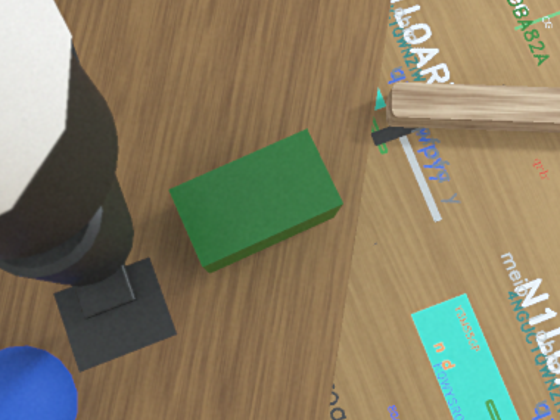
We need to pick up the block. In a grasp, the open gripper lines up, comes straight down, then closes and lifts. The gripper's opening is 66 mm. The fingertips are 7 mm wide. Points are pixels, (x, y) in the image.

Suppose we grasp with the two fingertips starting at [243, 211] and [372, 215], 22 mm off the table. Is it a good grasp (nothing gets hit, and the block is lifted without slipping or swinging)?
No.
